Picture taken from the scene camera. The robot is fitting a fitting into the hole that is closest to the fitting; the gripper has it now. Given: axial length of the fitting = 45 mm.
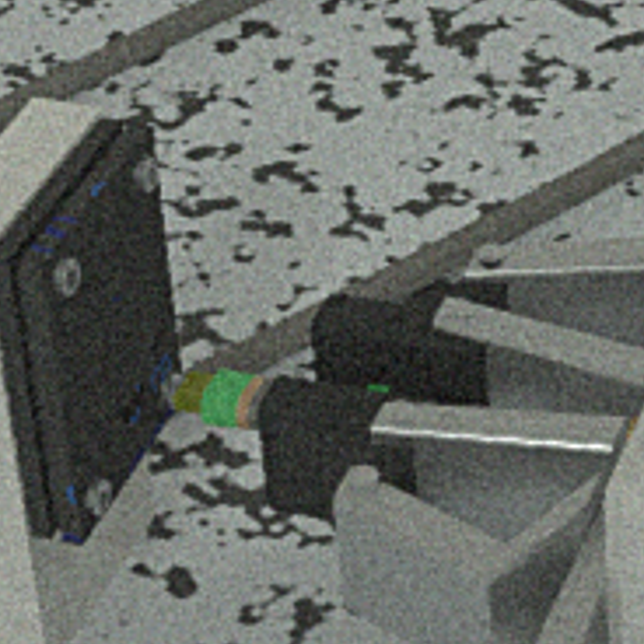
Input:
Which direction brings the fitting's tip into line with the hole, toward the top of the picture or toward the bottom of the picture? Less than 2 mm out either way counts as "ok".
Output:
Down
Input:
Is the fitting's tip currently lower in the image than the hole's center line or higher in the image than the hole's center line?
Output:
Higher
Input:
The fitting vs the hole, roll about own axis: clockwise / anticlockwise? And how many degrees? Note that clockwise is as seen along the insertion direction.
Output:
Hard to tell from this view: somewhere between 20° clockwise and 12° anticlockwise. A closer look or another angle would help.
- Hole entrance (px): (133, 405)
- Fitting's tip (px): (181, 391)
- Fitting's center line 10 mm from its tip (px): (242, 401)
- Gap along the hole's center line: 8.4 mm
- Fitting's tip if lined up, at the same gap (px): (183, 414)
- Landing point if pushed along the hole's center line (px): (131, 382)
